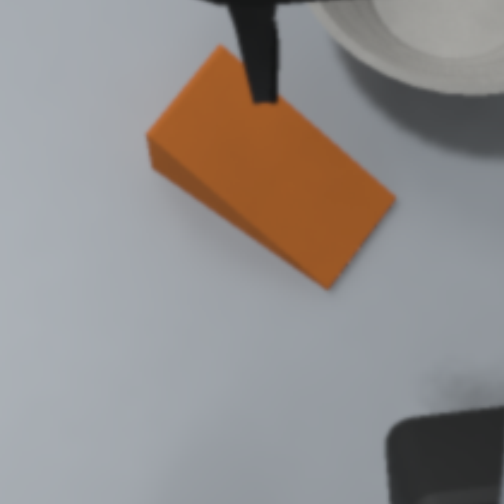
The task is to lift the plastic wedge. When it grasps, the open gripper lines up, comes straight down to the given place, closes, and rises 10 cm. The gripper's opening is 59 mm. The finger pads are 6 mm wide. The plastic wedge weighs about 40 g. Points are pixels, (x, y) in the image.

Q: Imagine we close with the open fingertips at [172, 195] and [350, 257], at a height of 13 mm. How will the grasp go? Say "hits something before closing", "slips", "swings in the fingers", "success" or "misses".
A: slips
